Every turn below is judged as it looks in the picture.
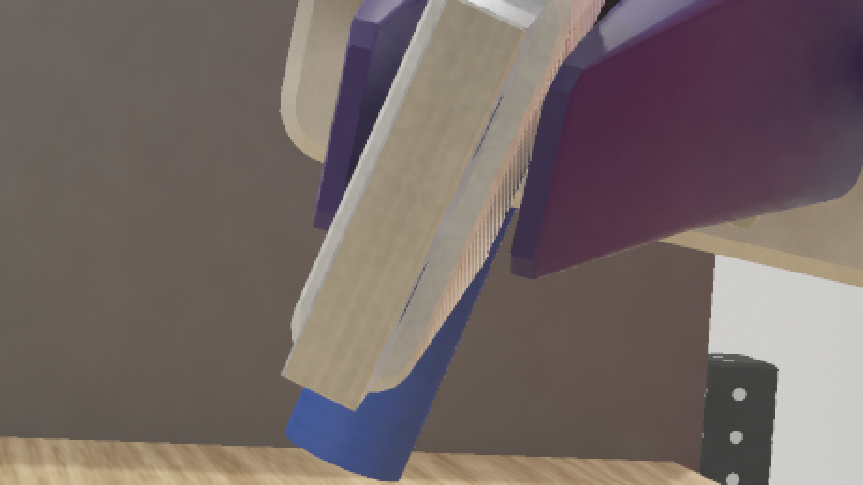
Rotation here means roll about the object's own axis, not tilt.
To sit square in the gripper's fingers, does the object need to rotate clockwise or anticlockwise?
anticlockwise

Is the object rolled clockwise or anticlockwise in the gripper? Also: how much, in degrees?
13 deg clockwise
